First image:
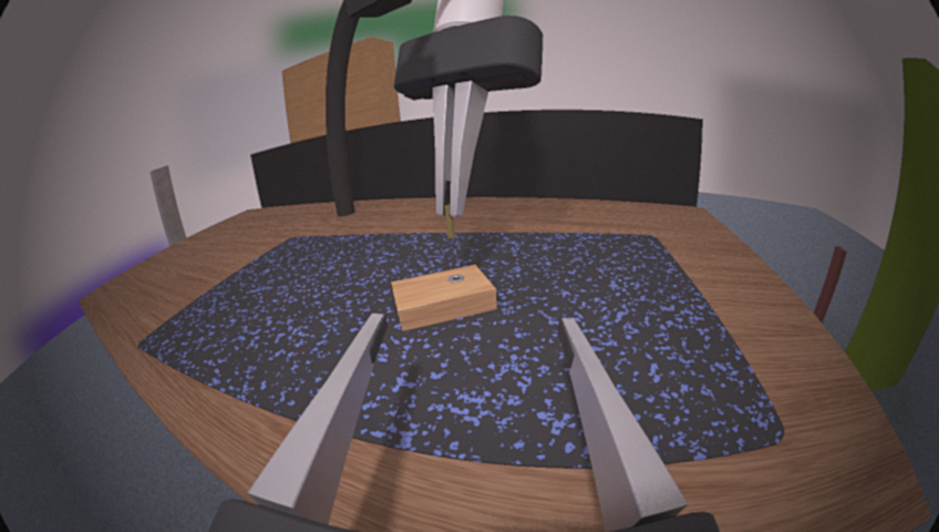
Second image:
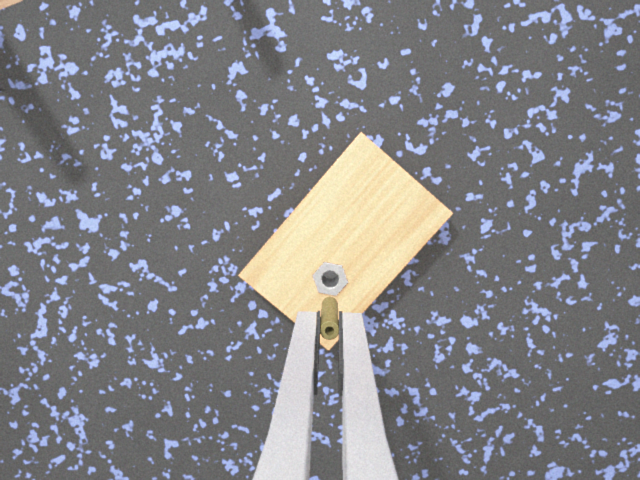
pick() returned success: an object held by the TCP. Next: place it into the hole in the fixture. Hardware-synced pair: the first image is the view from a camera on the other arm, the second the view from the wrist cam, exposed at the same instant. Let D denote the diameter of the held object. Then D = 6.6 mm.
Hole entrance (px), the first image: [455, 277]
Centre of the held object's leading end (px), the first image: [451, 237]
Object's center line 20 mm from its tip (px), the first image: [449, 216]
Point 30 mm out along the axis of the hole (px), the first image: [452, 249]
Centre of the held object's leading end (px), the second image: [329, 304]
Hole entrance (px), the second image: [330, 279]
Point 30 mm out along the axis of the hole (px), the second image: [329, 296]
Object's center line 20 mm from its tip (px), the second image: [329, 320]
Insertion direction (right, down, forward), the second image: [0.02, -0.14, 0.99]
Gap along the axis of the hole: 4.25 cm
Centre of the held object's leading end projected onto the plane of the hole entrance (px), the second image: [330, 279]
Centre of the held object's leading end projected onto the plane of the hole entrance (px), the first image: [455, 277]
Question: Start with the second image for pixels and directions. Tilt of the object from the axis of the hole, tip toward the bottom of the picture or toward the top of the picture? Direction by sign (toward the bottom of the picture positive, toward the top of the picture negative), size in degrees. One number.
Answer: -0.3
